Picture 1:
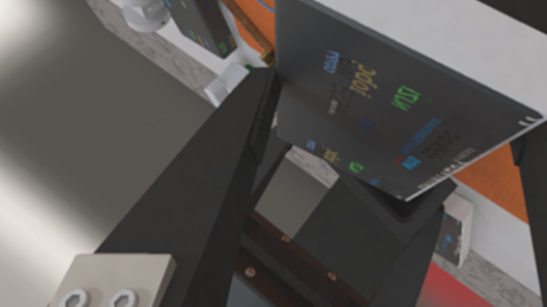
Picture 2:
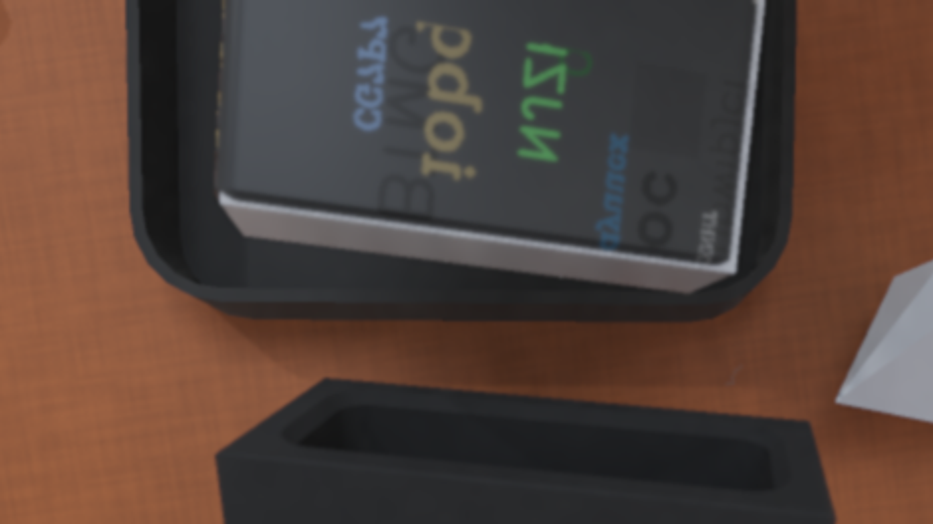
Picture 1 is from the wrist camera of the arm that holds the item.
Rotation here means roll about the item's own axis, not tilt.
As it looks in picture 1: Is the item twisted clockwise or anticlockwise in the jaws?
clockwise
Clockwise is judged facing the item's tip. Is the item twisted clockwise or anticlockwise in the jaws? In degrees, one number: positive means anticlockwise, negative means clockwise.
23
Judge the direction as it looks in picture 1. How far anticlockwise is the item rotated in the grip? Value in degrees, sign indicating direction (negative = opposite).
-23
